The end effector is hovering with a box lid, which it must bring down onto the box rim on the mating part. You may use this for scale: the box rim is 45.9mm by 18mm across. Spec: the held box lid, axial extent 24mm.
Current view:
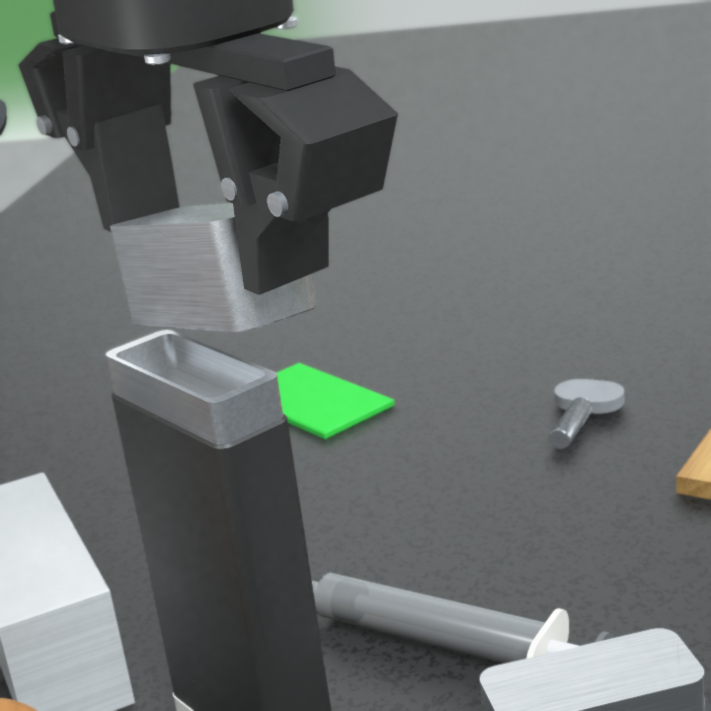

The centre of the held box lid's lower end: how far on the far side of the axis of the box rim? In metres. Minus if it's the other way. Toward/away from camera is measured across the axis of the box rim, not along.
0.006
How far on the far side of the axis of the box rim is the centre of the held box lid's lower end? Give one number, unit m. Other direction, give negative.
0.006
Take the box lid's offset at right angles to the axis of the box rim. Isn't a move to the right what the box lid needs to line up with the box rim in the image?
No
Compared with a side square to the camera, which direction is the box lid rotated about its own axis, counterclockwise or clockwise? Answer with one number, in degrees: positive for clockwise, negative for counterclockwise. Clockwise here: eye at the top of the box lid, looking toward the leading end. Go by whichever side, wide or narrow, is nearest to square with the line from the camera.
-31
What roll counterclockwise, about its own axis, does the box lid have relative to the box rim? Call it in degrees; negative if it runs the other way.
0
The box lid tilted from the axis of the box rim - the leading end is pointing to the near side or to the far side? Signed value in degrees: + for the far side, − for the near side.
-11
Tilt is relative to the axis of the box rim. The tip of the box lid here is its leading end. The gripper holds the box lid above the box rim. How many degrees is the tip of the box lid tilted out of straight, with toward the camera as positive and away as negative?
+11°
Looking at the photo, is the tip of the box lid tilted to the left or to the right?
To the right.
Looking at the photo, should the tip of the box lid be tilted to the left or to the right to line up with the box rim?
To the left.
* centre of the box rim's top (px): (188, 363)
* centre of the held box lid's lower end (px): (221, 315)
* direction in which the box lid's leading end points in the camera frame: [0.19, 0.96, 0.22]
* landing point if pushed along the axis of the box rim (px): (227, 347)
